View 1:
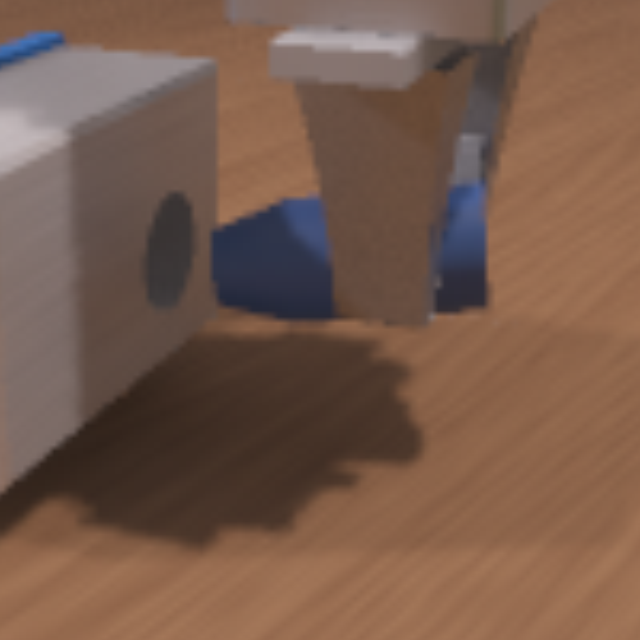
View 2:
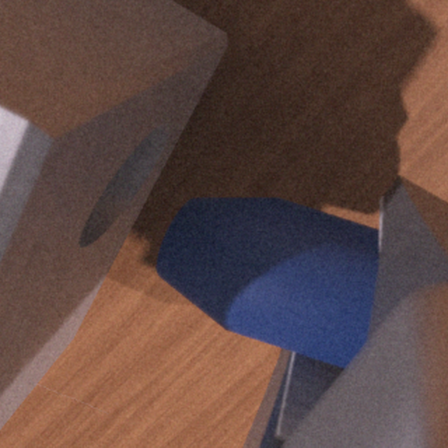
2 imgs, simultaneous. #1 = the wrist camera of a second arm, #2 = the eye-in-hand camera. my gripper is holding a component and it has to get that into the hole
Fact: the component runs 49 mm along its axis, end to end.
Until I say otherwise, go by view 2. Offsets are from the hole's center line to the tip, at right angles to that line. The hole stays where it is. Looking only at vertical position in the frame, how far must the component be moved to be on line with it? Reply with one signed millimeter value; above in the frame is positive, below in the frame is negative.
+4.1 mm

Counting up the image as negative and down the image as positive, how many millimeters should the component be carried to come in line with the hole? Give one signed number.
-4.1 mm

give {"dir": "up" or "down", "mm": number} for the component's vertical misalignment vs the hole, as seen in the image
{"dir": "down", "mm": 4.1}

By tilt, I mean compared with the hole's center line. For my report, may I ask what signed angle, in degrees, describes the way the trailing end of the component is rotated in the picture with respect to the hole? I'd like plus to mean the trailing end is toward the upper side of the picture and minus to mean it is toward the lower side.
+8°

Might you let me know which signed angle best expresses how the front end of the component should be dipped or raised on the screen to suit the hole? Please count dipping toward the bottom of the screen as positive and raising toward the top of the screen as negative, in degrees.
-8°

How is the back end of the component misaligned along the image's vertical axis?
Tilted up

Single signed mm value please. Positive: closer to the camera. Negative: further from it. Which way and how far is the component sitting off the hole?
-2.9

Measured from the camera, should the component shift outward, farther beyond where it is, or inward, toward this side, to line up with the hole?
Inward

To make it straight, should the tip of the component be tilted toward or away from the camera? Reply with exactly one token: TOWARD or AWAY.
TOWARD
